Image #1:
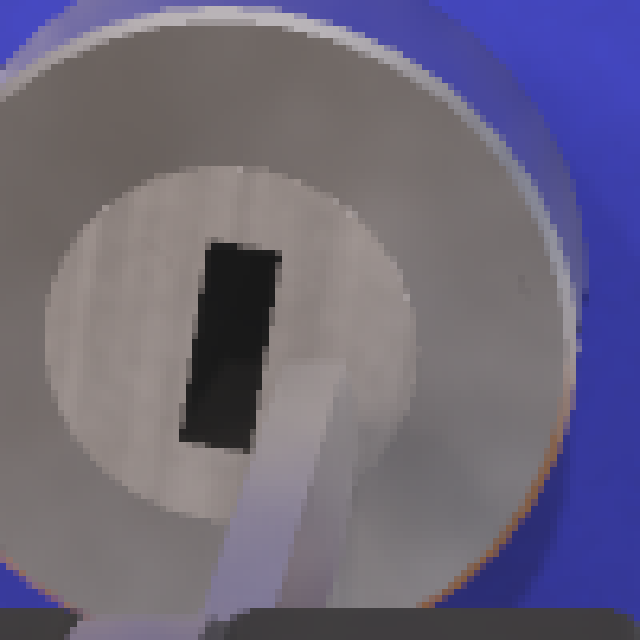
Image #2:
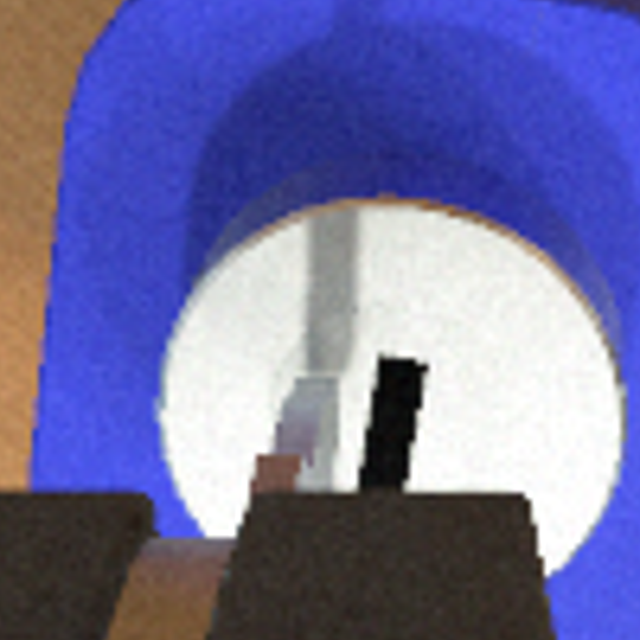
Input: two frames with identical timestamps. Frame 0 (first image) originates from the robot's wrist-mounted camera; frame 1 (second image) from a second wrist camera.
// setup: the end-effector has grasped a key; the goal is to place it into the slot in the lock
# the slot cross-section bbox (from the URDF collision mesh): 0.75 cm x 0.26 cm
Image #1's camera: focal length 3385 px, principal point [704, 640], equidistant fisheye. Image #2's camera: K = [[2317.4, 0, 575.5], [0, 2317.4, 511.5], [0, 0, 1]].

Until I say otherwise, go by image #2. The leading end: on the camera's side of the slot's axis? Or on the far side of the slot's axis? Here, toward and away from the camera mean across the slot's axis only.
camera's side
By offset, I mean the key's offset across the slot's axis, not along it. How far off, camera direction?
1.4 mm too close to the camera.
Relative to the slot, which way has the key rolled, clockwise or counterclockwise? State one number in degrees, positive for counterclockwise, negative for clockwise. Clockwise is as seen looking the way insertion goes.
+11
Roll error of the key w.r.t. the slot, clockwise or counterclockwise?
counterclockwise
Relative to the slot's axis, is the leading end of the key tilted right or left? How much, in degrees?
0°
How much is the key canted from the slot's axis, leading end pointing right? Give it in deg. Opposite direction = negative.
0
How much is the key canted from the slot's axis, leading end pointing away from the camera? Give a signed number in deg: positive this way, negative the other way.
0
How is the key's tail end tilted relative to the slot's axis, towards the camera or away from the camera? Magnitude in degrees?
0°
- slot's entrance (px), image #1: [229, 347]
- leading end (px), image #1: [327, 428]
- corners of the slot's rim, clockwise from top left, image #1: [208, 238], [282, 251], [251, 453], [178, 441]
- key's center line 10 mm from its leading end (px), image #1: [294, 545]
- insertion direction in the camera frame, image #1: [0.00, -0.42, 0.91]
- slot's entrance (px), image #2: [392, 425]
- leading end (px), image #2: [318, 395]
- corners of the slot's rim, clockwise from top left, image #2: [378, 353], [429, 362], [405, 496], [355, 487]
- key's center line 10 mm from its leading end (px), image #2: [296, 478]
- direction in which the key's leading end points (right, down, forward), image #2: [0.00, -0.42, 0.91]
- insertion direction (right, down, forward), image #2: [0.00, -0.42, 0.91]
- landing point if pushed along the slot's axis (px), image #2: [321, 382]
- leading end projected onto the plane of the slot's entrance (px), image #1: [332, 410]
